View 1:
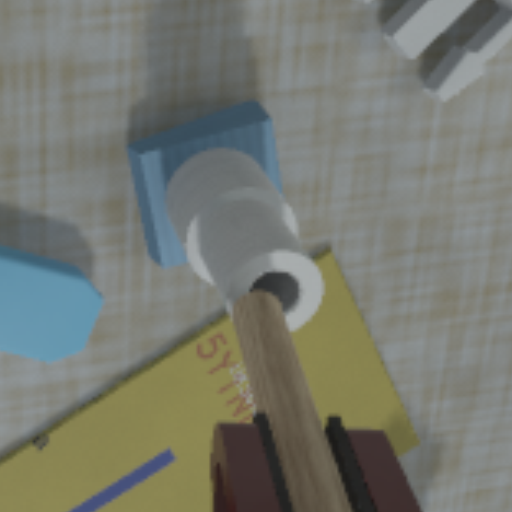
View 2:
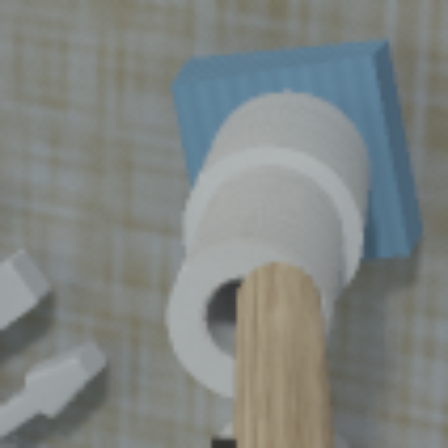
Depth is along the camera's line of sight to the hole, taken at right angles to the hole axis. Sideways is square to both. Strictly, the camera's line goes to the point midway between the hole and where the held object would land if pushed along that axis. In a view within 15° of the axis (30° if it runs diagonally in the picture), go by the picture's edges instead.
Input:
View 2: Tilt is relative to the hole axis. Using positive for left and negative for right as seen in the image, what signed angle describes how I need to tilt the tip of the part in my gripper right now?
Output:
-6°

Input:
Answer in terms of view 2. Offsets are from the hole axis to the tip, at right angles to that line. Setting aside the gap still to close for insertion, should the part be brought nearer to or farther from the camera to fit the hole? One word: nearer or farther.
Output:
farther

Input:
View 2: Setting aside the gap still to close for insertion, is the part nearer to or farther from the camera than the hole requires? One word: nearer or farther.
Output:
nearer

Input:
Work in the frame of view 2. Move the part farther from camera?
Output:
Yes

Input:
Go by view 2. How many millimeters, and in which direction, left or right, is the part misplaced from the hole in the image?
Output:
2.2 mm, right

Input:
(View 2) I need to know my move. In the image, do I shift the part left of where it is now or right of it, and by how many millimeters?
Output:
Left of it, 2.2 mm
